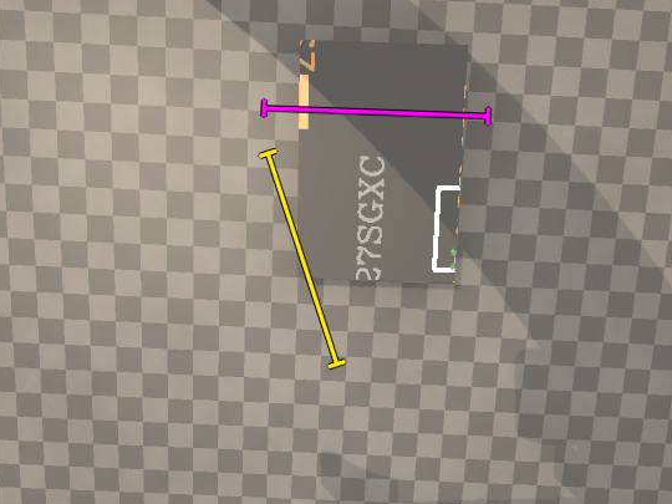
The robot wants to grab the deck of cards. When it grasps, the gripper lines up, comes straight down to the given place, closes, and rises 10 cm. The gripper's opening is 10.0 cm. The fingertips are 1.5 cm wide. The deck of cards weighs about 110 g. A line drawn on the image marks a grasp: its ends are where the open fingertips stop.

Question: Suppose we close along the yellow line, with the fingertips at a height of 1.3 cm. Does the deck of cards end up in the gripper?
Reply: No.
